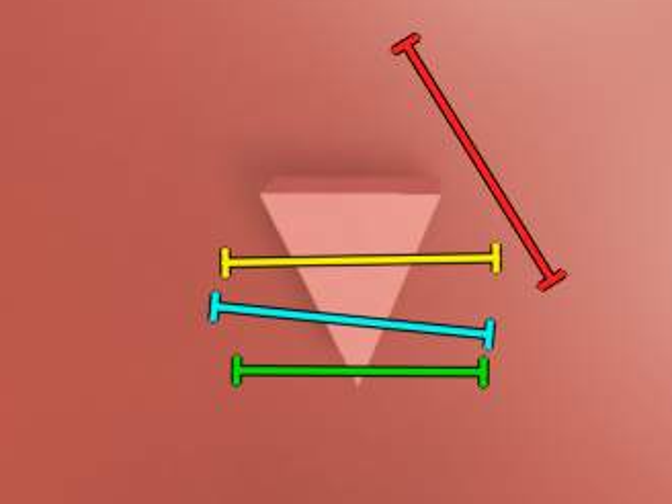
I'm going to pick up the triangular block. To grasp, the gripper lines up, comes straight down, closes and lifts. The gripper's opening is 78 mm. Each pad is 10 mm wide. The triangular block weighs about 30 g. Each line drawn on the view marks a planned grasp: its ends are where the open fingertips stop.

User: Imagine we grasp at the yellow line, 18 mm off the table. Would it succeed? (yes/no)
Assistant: yes
